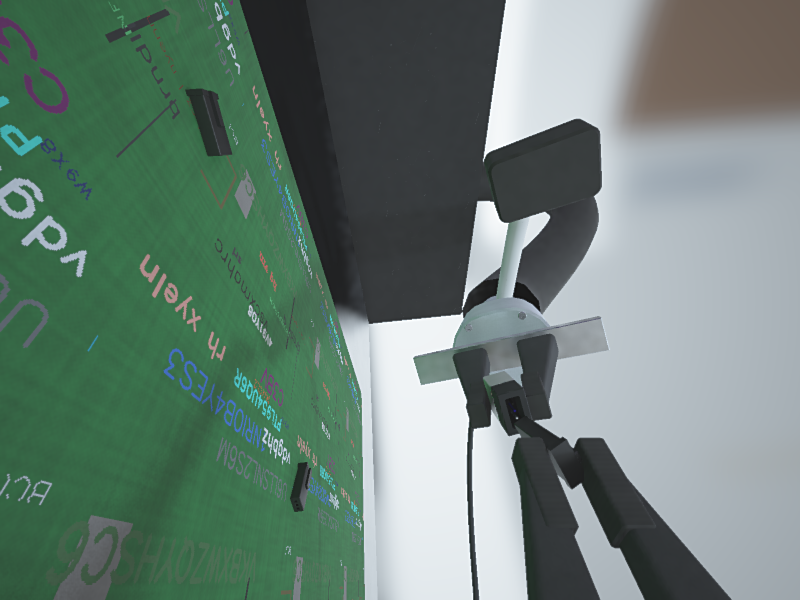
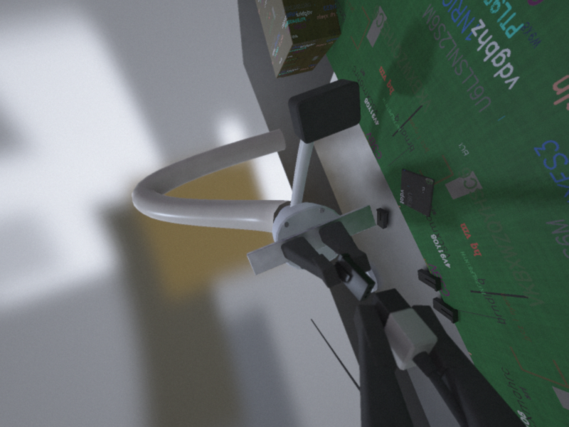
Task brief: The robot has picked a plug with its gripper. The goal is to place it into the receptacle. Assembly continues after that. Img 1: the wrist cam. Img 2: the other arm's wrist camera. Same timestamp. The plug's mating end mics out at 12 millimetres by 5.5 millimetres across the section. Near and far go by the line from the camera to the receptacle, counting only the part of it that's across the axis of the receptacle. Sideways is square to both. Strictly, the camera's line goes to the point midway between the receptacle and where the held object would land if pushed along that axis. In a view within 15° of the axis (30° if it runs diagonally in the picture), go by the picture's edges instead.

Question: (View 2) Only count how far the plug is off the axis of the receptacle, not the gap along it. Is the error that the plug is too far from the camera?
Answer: Yes

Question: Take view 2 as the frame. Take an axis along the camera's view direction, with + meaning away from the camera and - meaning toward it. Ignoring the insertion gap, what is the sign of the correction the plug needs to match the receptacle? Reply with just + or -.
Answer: -

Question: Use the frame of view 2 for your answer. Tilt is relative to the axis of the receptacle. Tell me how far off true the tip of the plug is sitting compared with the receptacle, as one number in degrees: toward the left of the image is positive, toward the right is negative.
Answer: -8°

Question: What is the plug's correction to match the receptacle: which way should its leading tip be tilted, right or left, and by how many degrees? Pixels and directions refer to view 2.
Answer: Left, 8 degrees

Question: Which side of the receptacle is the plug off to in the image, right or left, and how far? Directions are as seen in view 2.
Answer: Left, 2 mm

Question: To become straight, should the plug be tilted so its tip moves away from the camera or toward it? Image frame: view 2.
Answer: It should be tilted so its tip moves toward the camera.

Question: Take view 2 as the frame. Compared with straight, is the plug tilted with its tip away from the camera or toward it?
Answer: It's tilted with its tip away from the camera.
